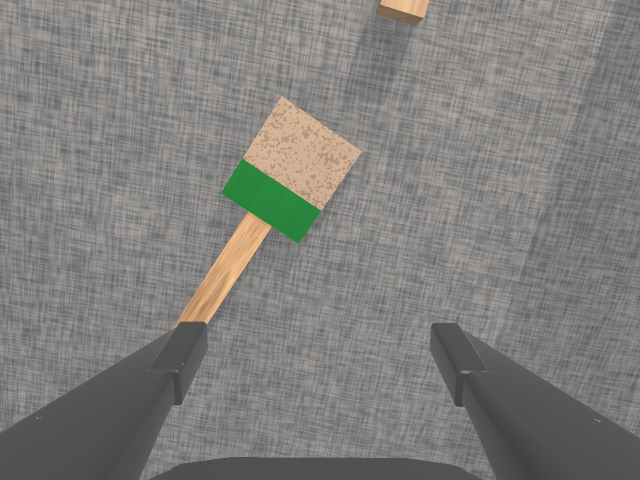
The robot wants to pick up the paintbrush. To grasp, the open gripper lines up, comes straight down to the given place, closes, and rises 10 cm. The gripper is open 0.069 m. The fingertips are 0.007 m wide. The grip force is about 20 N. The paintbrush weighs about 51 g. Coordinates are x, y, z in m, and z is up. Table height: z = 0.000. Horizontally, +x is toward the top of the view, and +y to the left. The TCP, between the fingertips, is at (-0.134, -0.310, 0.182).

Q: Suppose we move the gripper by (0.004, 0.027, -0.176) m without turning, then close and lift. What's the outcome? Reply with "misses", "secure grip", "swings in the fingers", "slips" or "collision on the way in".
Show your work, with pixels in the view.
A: Open fingertips: (225, 214) and (331, 215)
Their height above the table: 0.006 m
Way in: clear.
The fingers overlap it by 0.007 m from their tips.
Width at the pads: 0.051 m
Once gripped, the pads press on it about 30° from head-on.
Weight: about 51 g
Center of mass: (264, 211), 0.007 m horizontally from the middle of where it's gripped
The pads can hold that.
Answer: secure grip

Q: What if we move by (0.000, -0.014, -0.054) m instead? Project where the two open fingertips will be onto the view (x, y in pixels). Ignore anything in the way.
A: (269, 280) and (436, 281)

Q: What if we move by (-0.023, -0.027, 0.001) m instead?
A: (294, 403) and (509, 404)

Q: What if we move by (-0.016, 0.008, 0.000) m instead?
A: (185, 383) and (402, 384)

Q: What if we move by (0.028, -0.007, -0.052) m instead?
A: (251, 213) and (424, 214)

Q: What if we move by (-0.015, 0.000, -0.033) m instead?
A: (228, 335) and (409, 336)

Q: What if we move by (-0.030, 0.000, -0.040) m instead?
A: (233, 362) and (404, 362)

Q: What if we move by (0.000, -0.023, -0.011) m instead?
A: (283, 322) and (491, 323)
